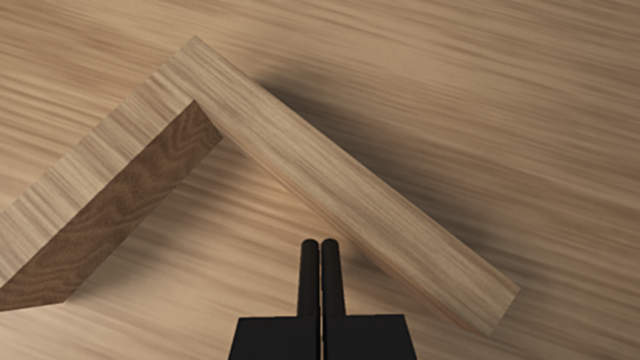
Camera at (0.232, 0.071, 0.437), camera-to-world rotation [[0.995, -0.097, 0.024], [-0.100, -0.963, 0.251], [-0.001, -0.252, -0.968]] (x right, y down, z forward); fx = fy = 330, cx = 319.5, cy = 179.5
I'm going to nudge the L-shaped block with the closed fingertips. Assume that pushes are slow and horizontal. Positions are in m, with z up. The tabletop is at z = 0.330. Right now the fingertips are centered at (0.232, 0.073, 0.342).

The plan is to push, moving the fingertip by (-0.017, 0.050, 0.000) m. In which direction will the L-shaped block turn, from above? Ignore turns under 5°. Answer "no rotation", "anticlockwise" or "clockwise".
anticlockwise

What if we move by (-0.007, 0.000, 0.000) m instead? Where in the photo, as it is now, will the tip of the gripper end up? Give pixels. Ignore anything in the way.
(293, 261)

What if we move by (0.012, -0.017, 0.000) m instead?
(371, 318)

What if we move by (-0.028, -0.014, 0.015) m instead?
(200, 334)

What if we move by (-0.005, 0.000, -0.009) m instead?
(303, 260)
